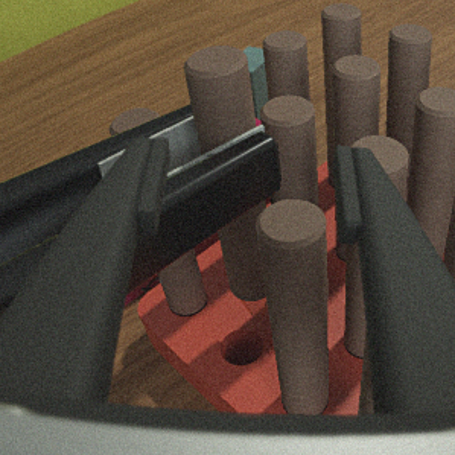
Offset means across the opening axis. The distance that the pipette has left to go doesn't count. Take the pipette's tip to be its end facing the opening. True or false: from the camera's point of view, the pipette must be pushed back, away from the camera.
False

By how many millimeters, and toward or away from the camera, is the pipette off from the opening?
6.8 mm away from the camera.

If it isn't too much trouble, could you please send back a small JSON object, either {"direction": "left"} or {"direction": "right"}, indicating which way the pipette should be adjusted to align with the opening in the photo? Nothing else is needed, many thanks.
{"direction": "left"}

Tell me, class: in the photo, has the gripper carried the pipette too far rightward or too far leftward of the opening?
It has carried it too far rightward.

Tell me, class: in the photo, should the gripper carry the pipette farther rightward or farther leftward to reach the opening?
It should carry it farther leftward.
